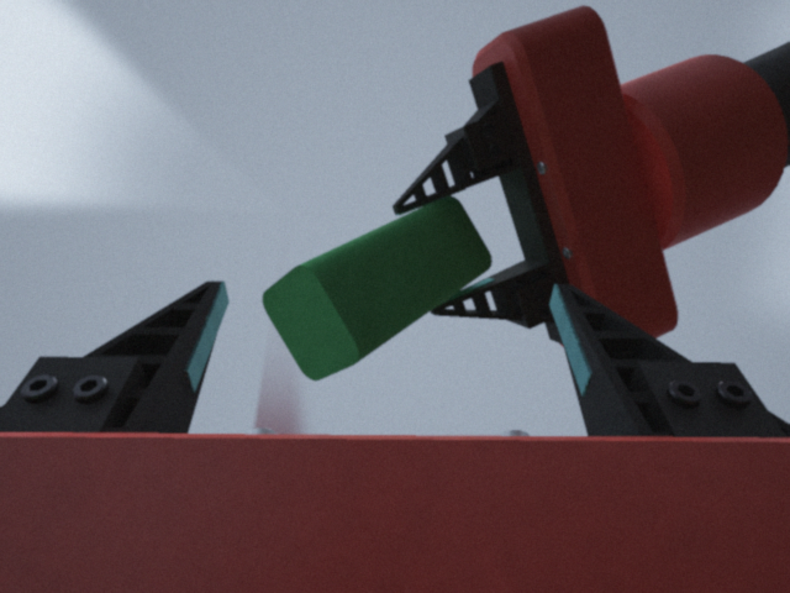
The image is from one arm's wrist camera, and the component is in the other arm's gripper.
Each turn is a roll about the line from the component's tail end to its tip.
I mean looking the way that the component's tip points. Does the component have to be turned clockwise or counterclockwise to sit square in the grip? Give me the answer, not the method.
Counterclockwise
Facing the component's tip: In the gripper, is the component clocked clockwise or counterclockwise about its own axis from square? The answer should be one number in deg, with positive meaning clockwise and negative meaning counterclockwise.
-14
